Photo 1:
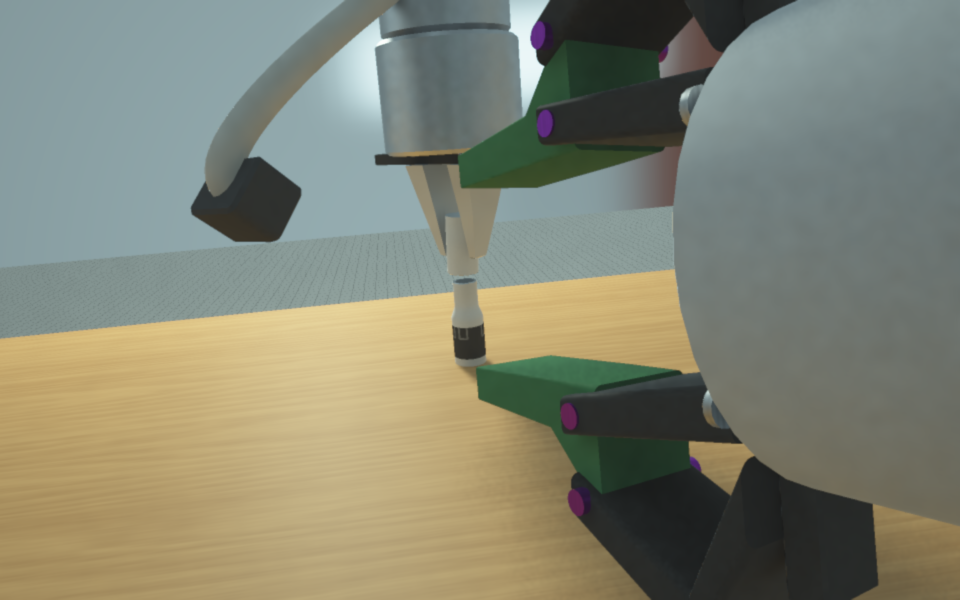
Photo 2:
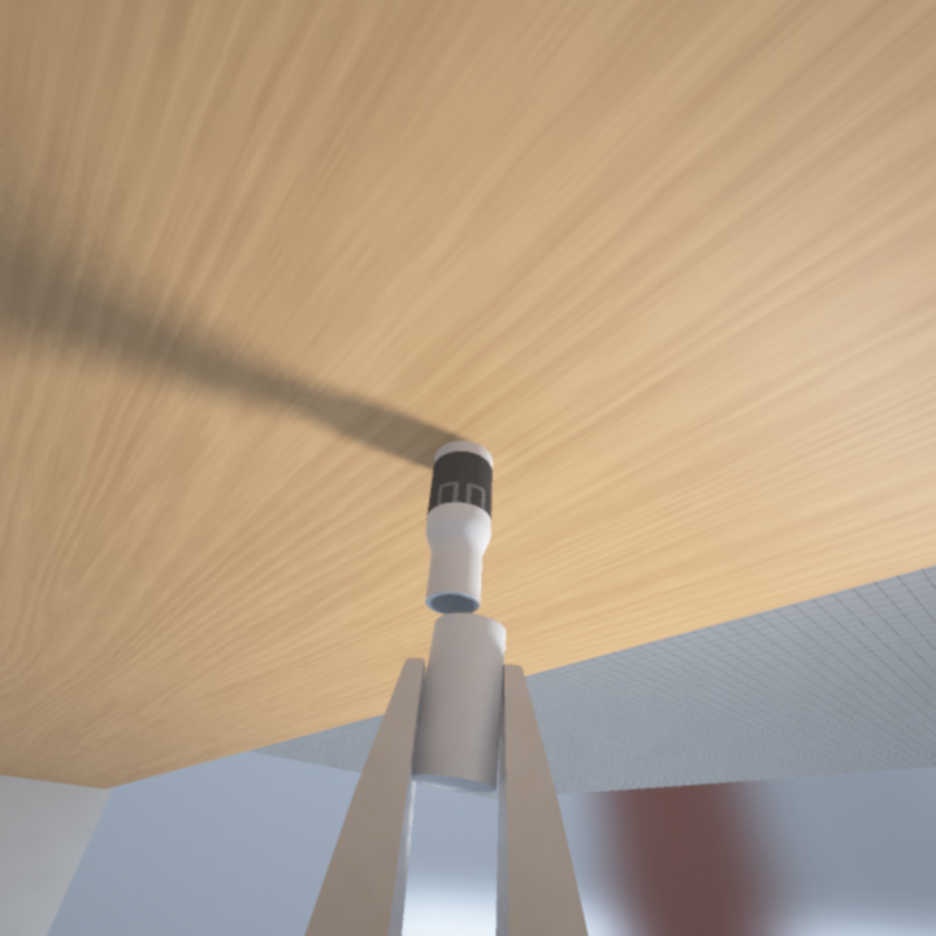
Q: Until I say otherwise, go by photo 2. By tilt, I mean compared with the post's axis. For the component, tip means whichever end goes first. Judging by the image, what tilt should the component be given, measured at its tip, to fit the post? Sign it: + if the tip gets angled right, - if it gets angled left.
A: -3.4°
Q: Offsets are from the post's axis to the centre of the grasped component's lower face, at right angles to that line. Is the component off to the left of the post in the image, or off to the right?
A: It's off to the right.
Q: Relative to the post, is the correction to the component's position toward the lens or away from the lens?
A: Toward the lens
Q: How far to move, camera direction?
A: 3.9 mm toward the camera.
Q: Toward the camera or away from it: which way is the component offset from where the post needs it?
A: Away
